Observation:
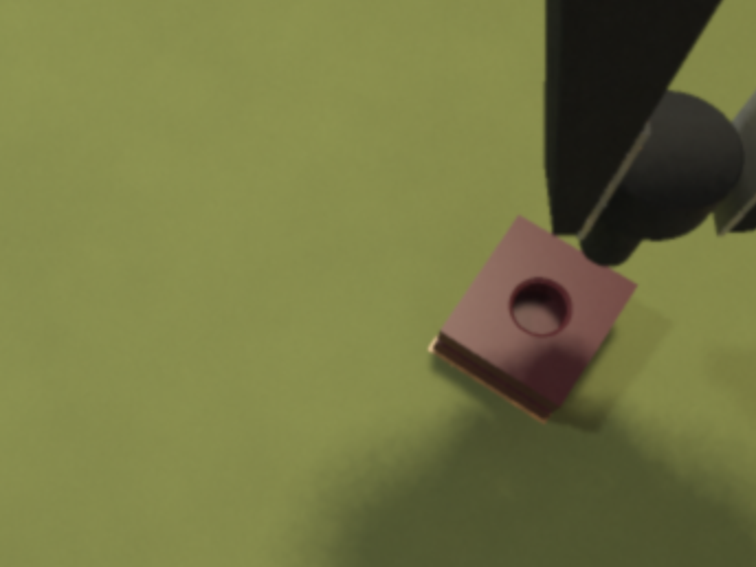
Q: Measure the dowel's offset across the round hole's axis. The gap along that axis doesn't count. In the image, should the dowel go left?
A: Yes
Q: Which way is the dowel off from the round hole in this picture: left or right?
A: right
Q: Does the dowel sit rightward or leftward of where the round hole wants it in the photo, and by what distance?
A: Rightward, 3.4 mm
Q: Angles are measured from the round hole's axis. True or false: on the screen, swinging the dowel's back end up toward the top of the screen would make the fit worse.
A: True
